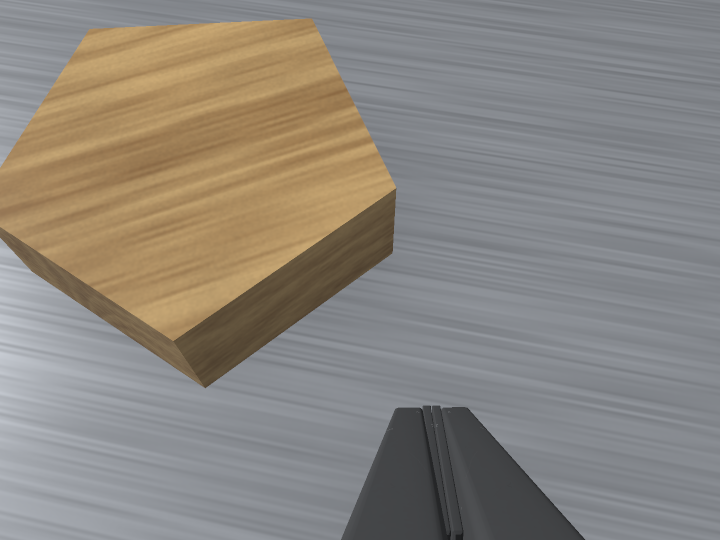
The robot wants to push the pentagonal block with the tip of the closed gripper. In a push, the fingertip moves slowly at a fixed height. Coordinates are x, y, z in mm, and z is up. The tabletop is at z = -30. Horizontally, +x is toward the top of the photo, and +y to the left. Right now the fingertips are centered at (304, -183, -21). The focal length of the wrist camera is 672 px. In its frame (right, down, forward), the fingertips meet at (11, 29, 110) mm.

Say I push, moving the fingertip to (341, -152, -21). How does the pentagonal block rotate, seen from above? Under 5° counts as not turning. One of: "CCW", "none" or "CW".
none

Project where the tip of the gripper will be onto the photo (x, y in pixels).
(258, 252)

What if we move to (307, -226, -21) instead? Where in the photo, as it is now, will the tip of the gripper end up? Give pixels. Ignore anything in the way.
(689, 425)

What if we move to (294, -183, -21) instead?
(433, 509)

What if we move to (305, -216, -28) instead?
(620, 450)
